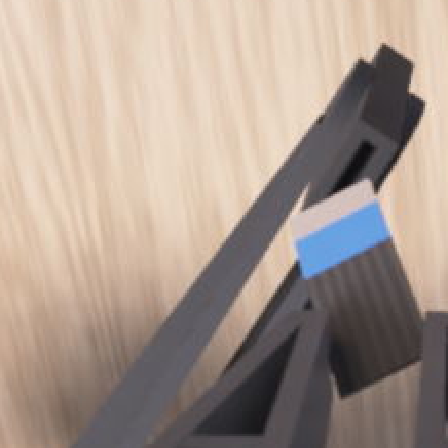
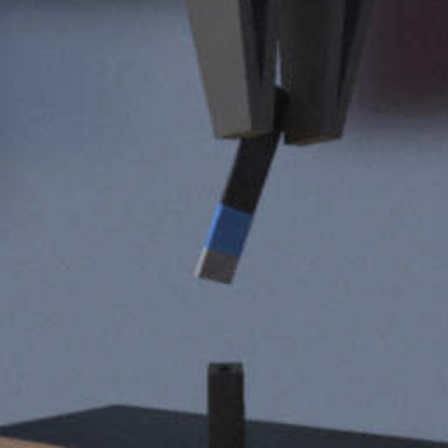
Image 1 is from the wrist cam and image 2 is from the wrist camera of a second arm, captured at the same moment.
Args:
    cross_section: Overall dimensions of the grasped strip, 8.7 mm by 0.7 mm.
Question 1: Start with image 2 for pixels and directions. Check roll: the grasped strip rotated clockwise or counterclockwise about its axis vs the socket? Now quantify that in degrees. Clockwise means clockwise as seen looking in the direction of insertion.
clockwise, 32°
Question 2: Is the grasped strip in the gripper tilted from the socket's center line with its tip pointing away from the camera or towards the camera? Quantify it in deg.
away, 3°
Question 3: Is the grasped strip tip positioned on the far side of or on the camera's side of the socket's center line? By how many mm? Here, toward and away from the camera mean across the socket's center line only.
far side, 1.3 mm
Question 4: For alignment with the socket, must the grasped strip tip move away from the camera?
no
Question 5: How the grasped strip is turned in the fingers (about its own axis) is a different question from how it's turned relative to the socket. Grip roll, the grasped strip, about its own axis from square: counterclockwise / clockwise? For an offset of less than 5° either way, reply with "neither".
counterclockwise
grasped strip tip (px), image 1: x=329, y=201
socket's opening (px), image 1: x=346, y=183
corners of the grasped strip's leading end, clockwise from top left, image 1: x=287, y=219, x=368, y=178, x=371, y=183, x=290, y=224
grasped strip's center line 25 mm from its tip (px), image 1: x=383, y=361
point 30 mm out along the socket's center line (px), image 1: x=314, y=294
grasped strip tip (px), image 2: x=212, y=280
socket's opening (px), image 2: x=225, y=367
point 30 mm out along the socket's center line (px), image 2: x=222, y=142
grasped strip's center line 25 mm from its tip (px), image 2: x=274, y=100
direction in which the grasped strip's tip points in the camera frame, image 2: [-0.32, 0.93, 0.15]
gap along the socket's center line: 11.8 mm
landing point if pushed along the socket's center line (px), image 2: x=214, y=366
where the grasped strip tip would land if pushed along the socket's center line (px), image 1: x=340, y=164
